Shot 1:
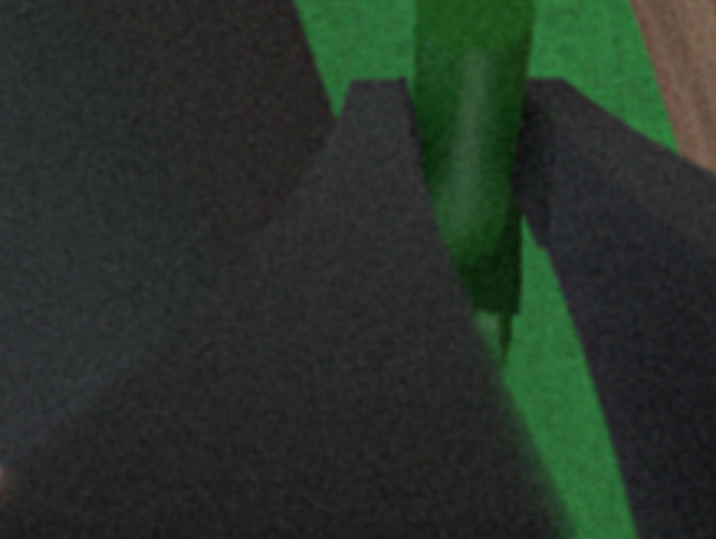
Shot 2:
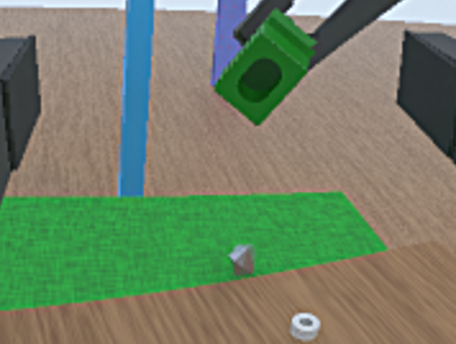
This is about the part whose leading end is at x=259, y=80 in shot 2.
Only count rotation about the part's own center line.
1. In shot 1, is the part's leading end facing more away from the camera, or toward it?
away

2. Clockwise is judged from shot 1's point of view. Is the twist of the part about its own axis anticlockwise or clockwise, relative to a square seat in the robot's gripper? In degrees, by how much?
clockwise, 9 deg

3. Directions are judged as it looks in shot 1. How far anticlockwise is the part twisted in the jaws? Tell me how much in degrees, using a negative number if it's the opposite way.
-9

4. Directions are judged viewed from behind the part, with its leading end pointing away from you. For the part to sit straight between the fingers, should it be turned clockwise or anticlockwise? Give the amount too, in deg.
anticlockwise, 9 deg

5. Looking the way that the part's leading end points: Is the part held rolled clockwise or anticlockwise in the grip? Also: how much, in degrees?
clockwise, 9 deg
